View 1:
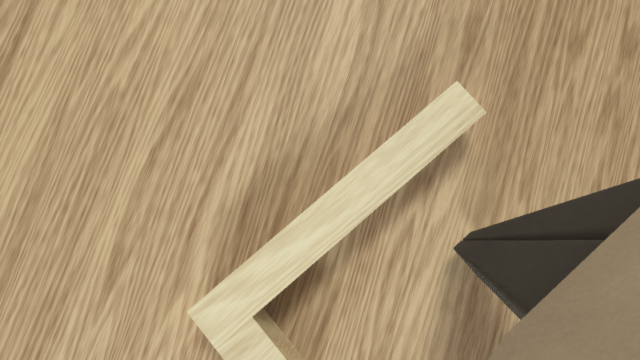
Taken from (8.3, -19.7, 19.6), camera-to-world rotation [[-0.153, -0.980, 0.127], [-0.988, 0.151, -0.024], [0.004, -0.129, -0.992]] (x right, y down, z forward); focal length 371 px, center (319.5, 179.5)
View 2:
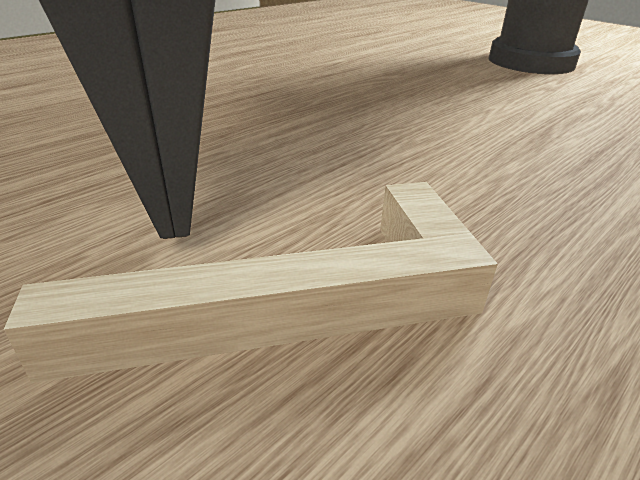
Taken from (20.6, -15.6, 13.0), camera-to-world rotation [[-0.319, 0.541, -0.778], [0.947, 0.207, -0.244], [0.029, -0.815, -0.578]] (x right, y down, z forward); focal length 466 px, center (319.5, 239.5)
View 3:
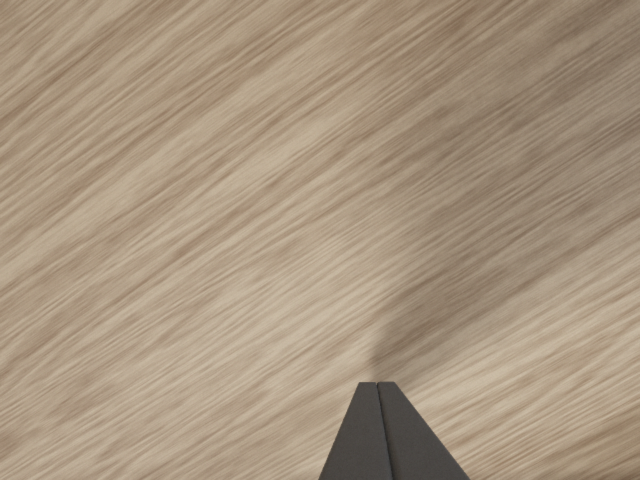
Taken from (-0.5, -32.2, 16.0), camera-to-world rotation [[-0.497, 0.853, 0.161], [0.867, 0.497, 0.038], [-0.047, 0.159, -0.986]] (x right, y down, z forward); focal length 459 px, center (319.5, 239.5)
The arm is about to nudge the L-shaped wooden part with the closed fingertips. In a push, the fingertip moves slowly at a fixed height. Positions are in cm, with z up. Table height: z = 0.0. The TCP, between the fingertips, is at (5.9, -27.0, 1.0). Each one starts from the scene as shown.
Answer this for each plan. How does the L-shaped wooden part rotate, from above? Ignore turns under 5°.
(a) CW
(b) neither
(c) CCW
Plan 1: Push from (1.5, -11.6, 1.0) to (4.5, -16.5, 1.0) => b
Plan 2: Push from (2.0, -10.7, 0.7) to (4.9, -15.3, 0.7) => b
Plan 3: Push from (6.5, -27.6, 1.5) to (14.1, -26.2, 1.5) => c
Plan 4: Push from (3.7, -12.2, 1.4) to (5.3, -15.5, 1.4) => b
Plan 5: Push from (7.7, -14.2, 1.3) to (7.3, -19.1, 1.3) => c
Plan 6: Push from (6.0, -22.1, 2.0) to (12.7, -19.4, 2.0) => c
